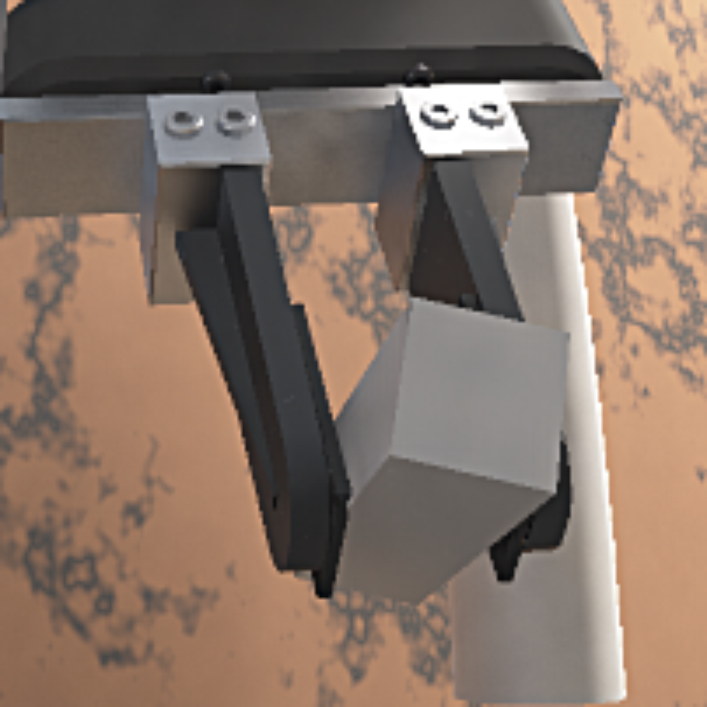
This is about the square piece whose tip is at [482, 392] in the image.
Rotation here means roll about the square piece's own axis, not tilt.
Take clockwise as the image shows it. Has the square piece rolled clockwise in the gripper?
Yes

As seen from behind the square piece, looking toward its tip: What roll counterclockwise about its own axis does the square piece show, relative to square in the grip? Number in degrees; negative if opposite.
17

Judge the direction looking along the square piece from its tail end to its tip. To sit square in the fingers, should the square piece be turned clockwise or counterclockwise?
Clockwise
